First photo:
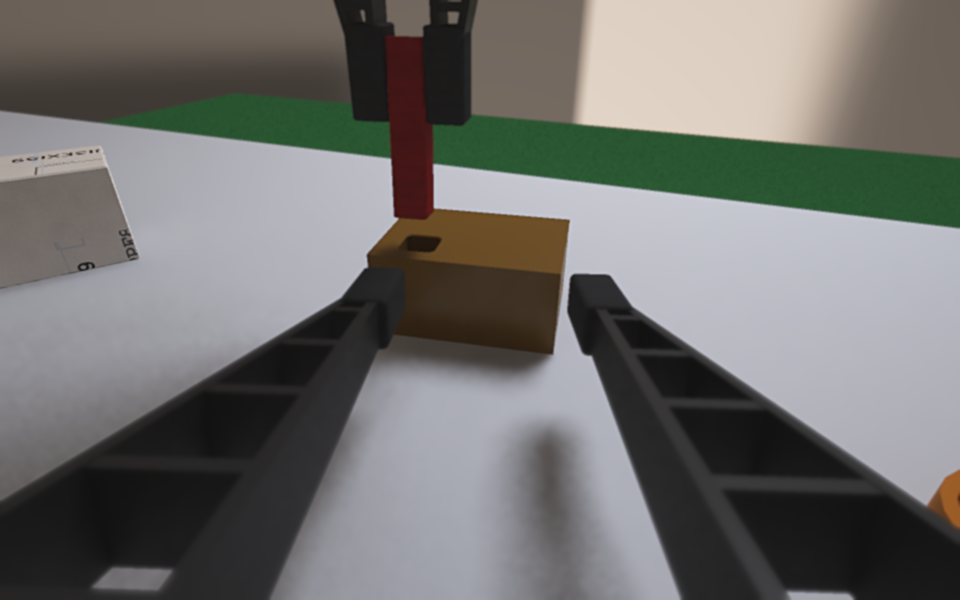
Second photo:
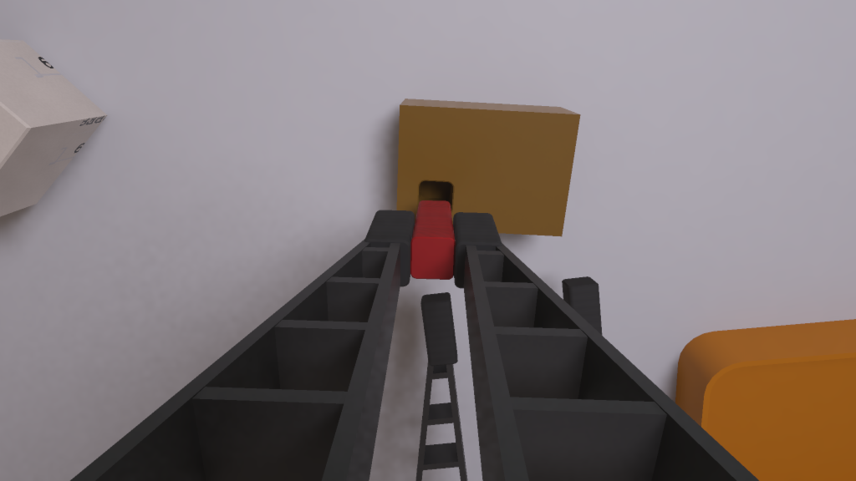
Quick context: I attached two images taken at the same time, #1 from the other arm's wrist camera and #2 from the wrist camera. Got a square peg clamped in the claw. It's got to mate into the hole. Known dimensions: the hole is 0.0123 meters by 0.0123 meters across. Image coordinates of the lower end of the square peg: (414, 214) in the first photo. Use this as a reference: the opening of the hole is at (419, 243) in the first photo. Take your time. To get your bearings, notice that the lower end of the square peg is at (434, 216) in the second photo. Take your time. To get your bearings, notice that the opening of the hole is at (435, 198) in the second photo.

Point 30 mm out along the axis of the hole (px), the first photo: (414, 151)
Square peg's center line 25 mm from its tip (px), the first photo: (411, 132)
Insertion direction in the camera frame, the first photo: [-0.01, 0.86, 0.51]
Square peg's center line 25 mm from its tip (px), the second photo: (433, 233)
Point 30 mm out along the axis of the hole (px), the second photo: (434, 224)
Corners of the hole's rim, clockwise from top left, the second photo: (419, 180), (453, 182), (451, 215), (417, 213)
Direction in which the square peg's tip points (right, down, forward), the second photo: [0.02, -0.26, 0.97]
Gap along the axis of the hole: 11.2 mm
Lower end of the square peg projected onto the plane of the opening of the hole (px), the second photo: (434, 206)
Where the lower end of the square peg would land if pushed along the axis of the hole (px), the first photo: (416, 246)

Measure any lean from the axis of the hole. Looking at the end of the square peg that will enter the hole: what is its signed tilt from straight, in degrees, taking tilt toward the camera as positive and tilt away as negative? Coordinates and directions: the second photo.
-5°

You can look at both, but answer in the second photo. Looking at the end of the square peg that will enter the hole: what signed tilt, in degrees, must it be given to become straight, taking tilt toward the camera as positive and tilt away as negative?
5°

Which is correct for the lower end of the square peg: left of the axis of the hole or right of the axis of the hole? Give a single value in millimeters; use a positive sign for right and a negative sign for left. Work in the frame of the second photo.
-0.3

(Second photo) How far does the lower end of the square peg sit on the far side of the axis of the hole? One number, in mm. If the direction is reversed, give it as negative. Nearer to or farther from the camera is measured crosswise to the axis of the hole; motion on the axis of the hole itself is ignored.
3.2
